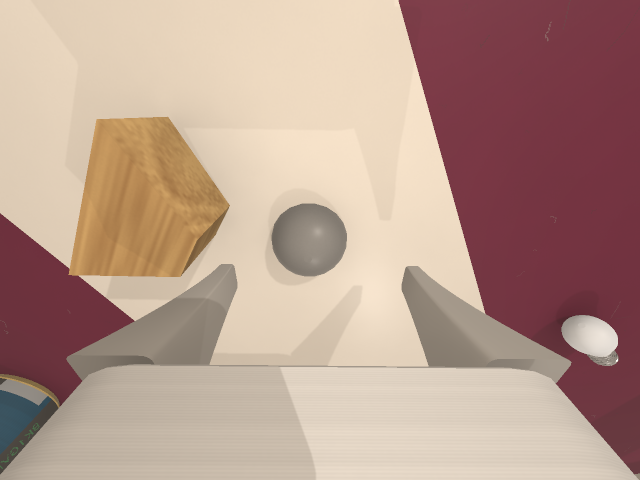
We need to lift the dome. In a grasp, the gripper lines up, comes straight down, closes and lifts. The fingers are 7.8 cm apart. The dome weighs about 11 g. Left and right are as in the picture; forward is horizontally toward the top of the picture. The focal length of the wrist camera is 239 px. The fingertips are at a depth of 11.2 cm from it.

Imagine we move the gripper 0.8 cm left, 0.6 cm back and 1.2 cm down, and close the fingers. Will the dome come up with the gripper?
No

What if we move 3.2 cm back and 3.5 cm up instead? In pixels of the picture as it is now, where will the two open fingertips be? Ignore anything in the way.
(221, 393) and (416, 394)
